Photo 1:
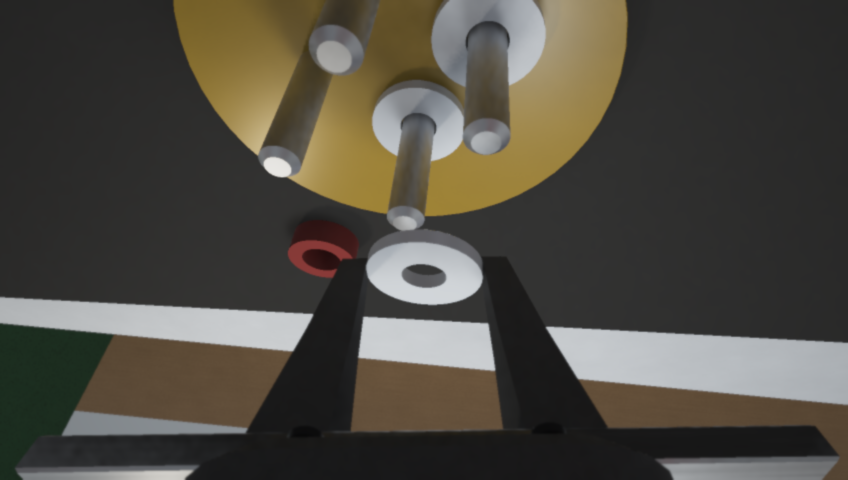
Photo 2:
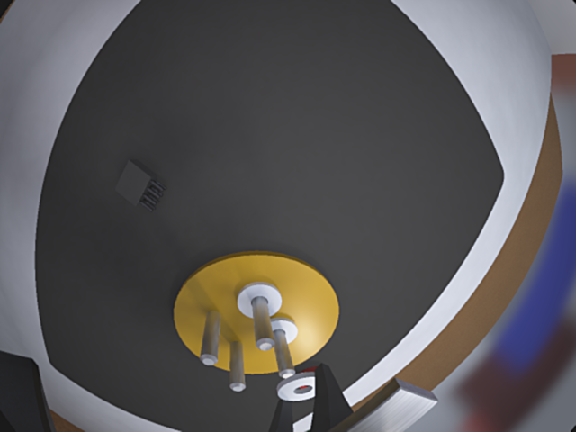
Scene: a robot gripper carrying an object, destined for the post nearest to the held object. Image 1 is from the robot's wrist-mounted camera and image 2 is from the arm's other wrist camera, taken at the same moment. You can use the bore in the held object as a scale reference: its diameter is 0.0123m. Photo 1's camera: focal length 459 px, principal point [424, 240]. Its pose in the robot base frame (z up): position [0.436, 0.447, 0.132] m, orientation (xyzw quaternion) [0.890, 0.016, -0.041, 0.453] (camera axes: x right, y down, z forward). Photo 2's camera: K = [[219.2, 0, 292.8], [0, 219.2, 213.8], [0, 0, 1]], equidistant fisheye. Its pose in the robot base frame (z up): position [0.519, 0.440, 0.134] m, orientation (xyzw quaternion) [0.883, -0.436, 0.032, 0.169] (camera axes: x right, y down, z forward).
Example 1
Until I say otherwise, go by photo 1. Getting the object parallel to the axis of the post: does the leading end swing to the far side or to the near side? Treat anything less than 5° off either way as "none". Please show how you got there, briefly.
If it were straight, the object would be seen about 57° from end-on
It's seen about 57° from end-on
Its rear end leans 57 - 57 = 0°
Answer: none
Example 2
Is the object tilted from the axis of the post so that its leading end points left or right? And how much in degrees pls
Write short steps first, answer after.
Leading end at [425, 263]
10 mm back along its center line: [422, 295]
If it were straight, that would be at [422, 295]
The difference has a component of 0.0 px right
At about 3.82 px/mm, that's 0.0 / 3.82 = 0.0 mm
Its rear end leans asin(0.0 / 10) = 0° that way
Answer: 0°
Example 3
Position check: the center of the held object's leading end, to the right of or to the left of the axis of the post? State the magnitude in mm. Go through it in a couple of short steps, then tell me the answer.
Leading end at [425, 263], post at [404, 223]
Gap along the axis ≈ 10.8 mm
Pushed straight on, it lands at [428, 232]
Its miss has a component of 24.5 px right
Scale that way ≈ 3.5 px/mm
Offset = 24.5 / 3.5 = 7.0 mm
Answer: 7.0 mm right
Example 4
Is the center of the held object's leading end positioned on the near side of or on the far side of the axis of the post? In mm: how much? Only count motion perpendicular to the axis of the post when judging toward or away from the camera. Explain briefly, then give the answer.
Photo 1: leading end at [425, 263], post at [404, 223]
Photo 2: leading end at [301, 384], post at [287, 375]
Let g be the gap along the axis, d the offset away from photo 1's camera, and s the offset to the right in photo 1
s ≈ 7.0 mm
In photo 1 it looks 9.9 mm out along the axis: 0.79 g + 0.61 d - 0.02 s = 9.9
In photo 2 it looks 7.0 mm across the axis (right is positive): 0.64 d + 0.77 s = 7.0
Solving: g = 10.8 mm, d = 2.5 mm
Answer: 2.5 mm to the far side
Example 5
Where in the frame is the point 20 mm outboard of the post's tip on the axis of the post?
[396, 284]
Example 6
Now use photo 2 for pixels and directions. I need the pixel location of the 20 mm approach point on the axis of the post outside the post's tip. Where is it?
[294, 400]
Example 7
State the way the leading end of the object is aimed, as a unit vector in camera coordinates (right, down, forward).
[-0.20, -0.27, 0.94]
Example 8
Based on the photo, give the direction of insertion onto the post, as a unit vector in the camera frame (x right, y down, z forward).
[-0.20, -0.27, 0.94]
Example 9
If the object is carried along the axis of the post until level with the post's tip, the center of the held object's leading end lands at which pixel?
[297, 371]
